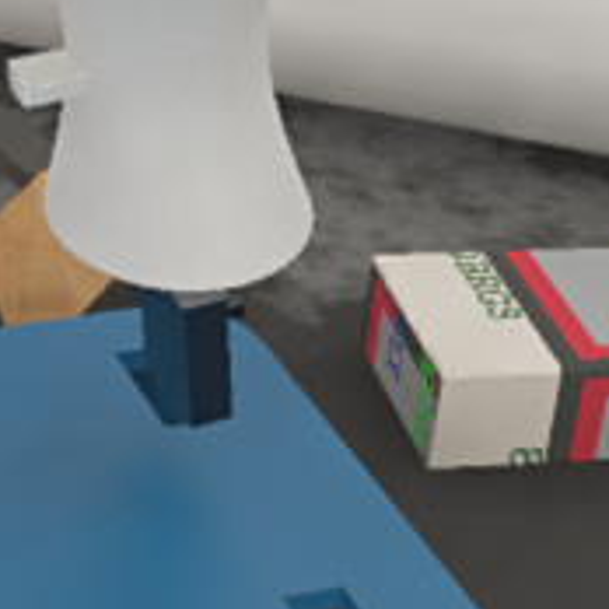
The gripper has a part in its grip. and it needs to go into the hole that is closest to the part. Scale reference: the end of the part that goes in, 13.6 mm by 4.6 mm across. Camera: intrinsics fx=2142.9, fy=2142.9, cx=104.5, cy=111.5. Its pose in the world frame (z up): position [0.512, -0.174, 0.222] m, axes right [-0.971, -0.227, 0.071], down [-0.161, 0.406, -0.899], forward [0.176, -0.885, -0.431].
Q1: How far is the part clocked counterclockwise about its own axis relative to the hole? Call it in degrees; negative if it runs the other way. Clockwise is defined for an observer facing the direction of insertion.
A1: -1
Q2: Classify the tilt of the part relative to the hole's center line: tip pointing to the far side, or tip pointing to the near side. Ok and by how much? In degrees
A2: far side, 3°
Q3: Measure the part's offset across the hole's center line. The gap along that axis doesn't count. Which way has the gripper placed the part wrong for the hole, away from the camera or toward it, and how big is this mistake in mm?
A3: Toward the camera, 10.8 mm.
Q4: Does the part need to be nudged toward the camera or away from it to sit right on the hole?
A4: Away from it
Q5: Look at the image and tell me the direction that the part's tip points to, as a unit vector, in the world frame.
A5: [-0.13, -0.06, -0.99]
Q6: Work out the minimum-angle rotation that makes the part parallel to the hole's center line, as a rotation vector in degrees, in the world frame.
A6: [4, -8, 0]
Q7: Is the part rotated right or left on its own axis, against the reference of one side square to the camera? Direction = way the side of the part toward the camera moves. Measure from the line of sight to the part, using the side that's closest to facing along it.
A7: right
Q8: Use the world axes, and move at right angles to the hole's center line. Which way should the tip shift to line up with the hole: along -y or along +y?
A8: -y
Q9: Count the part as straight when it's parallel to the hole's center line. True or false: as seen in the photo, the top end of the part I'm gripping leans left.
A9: True
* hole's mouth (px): (166, 385)
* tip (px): (188, 390)
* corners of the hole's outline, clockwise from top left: (113, 352), (167, 345), (221, 419), (165, 428)
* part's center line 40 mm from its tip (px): (165, 46)
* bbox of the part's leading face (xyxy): [147, 354, 231, 429]
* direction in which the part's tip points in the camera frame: [0.07, 0.89, 0.46]
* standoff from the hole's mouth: 6.6 mm
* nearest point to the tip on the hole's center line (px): (171, 334)
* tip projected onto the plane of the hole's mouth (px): (182, 442)
